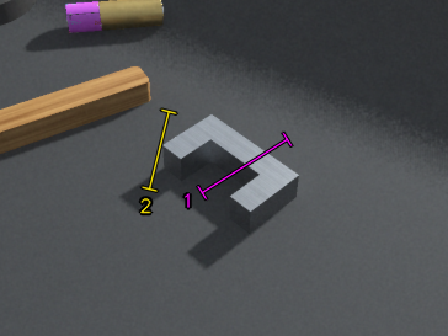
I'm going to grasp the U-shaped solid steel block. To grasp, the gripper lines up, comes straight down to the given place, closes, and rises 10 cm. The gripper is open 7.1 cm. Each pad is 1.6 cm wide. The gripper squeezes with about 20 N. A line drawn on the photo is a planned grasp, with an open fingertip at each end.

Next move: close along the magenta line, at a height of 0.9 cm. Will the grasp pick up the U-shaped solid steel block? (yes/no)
yes
